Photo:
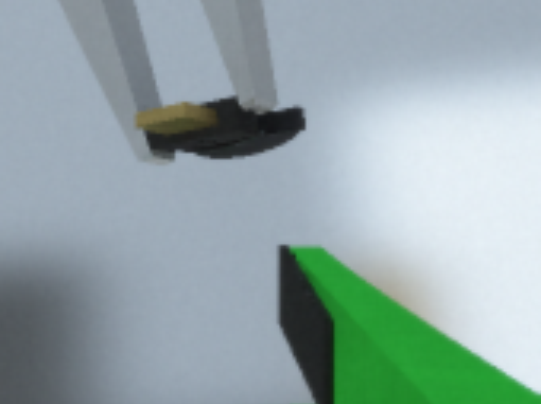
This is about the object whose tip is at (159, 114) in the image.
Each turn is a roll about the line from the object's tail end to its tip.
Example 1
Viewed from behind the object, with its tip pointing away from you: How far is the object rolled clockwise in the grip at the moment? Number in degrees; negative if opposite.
-14.7
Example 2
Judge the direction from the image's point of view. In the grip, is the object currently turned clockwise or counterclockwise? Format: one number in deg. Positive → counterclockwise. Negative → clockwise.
-14.7
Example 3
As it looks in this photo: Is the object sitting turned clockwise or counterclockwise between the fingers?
clockwise
